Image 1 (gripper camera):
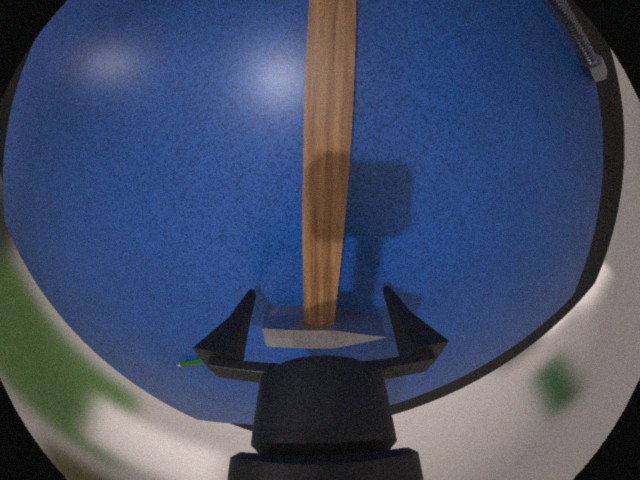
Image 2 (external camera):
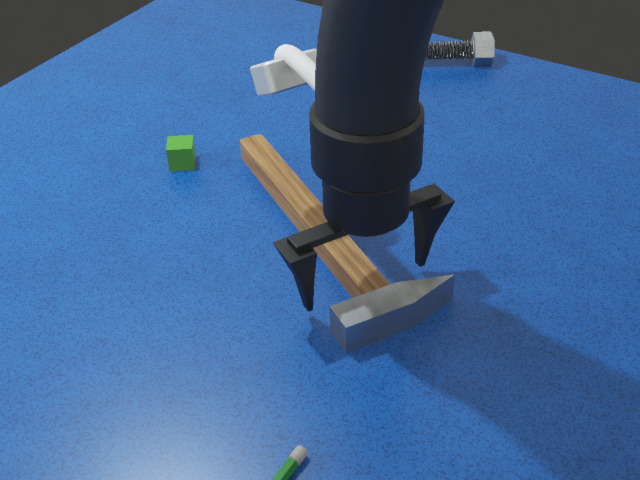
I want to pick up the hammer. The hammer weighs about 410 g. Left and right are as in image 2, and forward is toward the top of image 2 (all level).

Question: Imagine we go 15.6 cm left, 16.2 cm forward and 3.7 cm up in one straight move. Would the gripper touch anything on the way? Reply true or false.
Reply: false
